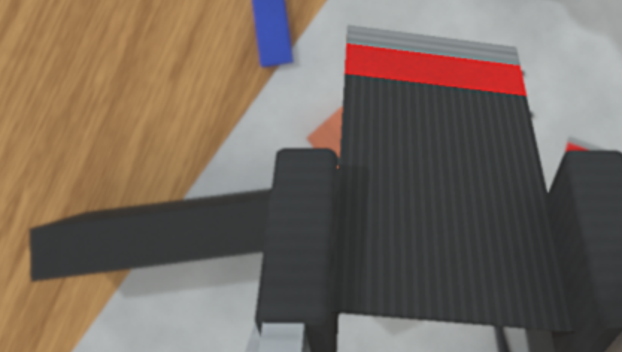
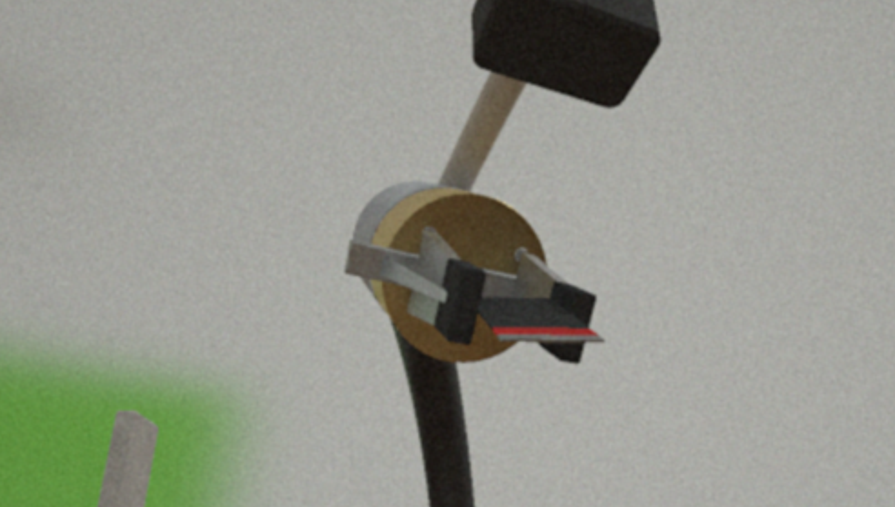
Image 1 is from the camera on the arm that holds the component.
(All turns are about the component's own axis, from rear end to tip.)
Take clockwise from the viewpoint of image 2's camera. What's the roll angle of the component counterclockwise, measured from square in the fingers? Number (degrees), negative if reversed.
10
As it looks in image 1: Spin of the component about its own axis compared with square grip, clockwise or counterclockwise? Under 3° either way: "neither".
Clockwise
